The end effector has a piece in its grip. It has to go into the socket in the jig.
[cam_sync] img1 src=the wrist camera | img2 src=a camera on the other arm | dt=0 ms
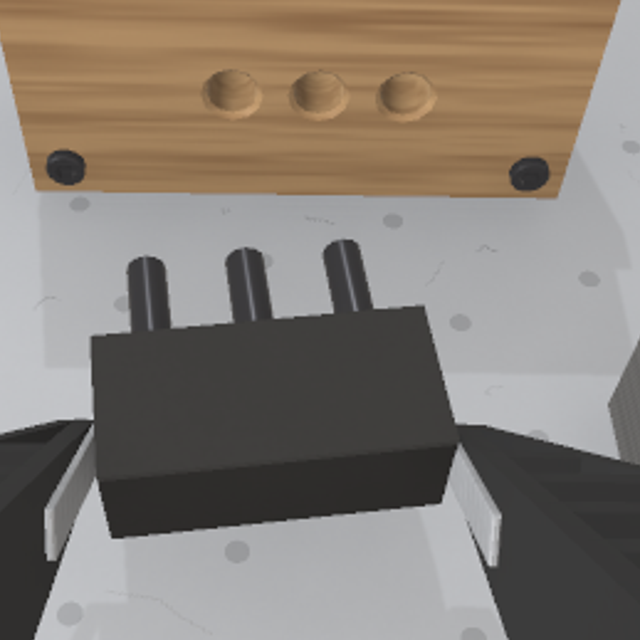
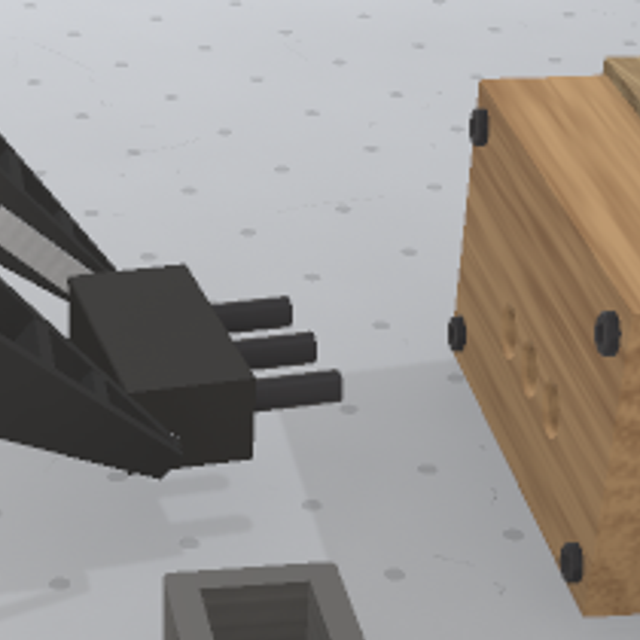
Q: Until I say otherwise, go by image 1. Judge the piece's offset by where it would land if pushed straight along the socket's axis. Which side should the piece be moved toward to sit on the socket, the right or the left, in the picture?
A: right
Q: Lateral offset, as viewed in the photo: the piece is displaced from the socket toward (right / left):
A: Left
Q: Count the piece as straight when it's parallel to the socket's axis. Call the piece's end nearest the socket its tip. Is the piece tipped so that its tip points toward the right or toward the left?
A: Its tip points toward the left.
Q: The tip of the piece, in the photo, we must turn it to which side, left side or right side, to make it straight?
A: right
